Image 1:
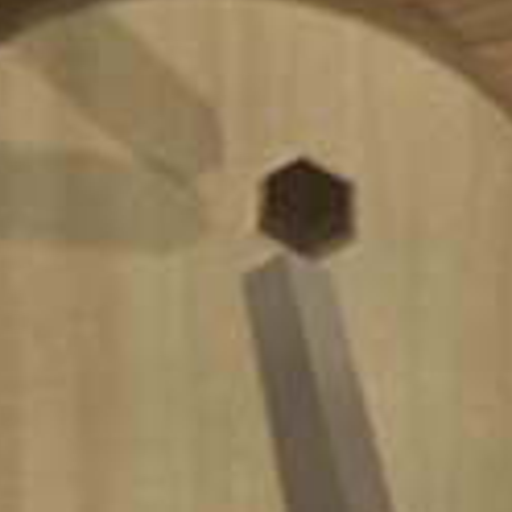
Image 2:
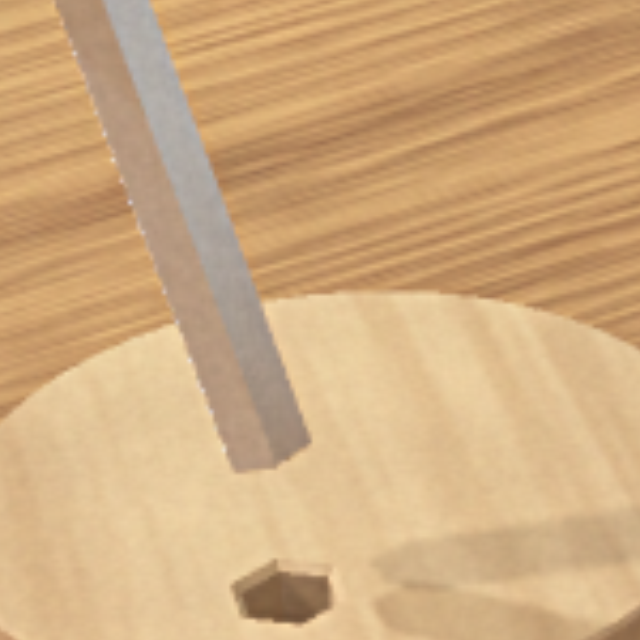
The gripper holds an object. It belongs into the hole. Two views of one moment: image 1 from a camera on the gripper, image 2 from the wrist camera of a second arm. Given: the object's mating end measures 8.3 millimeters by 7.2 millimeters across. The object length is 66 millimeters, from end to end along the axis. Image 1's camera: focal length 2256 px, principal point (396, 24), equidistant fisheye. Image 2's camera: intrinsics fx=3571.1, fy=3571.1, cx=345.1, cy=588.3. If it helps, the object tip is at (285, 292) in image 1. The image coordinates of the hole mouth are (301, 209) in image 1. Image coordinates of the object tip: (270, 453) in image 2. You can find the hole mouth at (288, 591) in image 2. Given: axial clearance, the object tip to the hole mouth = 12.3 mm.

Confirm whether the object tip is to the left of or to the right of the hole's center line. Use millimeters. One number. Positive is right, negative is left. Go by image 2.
-0.4
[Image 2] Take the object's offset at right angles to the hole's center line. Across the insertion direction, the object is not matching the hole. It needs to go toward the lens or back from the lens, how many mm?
Toward the lens, 3.1 mm.
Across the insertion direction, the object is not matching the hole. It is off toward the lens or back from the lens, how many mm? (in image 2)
Back from the lens, 3.1 mm.
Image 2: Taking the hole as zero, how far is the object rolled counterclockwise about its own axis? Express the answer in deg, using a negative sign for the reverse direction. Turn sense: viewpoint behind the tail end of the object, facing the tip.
0
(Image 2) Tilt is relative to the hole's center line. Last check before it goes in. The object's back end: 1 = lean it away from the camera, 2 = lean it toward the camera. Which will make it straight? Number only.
2
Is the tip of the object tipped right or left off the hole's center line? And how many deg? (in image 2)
14° right
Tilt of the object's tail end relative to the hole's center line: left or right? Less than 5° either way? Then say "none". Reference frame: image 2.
left
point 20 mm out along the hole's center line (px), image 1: (275, 288)
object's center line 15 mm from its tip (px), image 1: (308, 393)
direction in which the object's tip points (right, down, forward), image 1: [-0.15, -0.40, 0.90]
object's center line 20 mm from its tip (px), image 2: (193, 245)
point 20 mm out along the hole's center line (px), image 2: (268, 394)
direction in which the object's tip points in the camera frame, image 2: [0.32, 0.86, 0.41]
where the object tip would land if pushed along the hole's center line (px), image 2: (283, 572)
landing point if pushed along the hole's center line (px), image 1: (300, 243)
